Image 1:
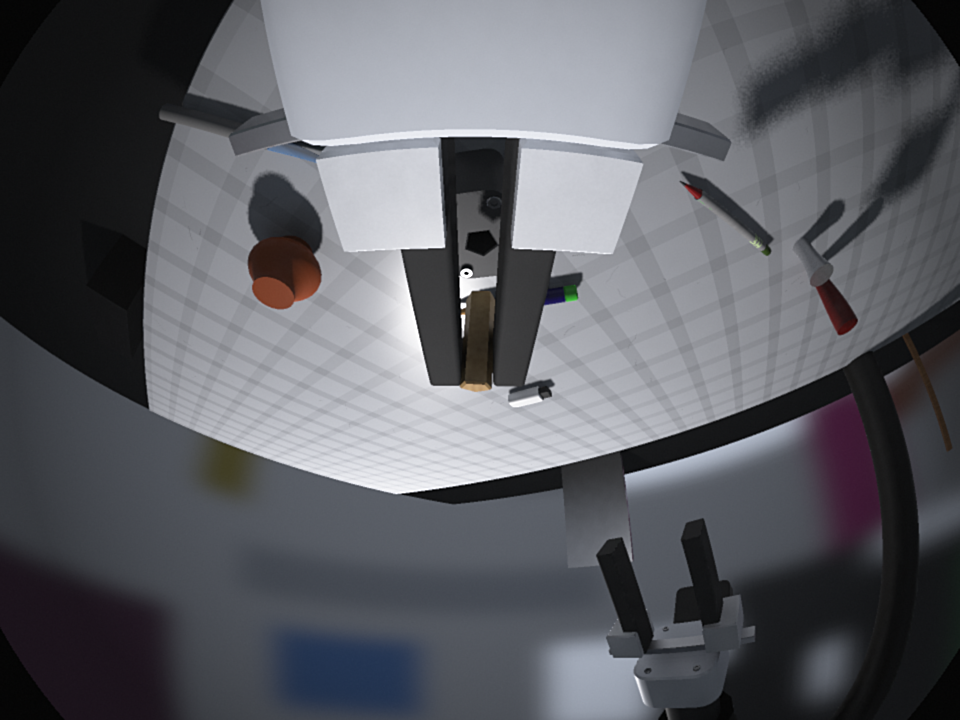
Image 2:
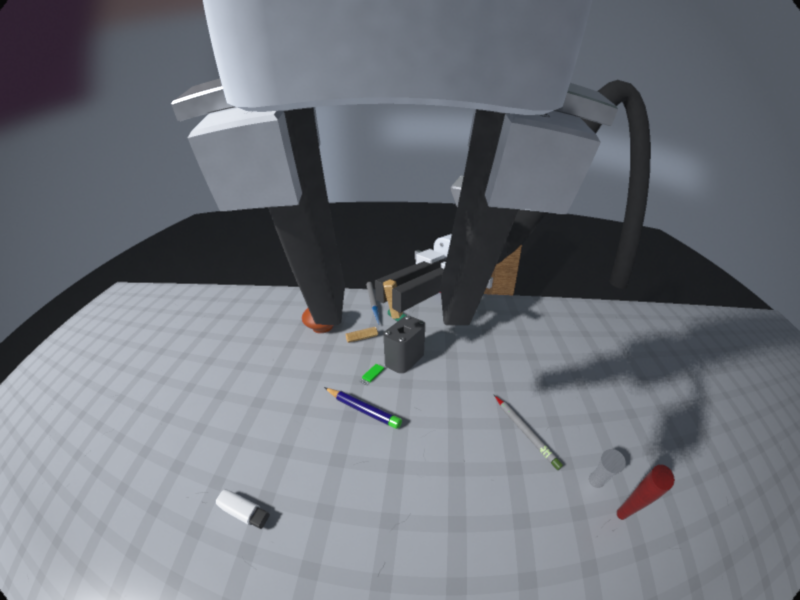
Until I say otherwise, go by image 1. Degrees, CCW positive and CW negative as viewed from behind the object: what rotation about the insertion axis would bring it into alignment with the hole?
10°

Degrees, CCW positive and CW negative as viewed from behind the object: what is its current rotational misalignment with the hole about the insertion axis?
-10°

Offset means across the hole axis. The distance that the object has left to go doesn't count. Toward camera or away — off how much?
10.1 mm away from the camera.

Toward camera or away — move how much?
10.1 mm toward the camera.

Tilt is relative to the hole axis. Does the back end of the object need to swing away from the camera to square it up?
No

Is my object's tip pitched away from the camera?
No.

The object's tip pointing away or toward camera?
toward

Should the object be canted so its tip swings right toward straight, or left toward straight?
Left

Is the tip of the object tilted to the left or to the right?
The tip is tilted to the right.
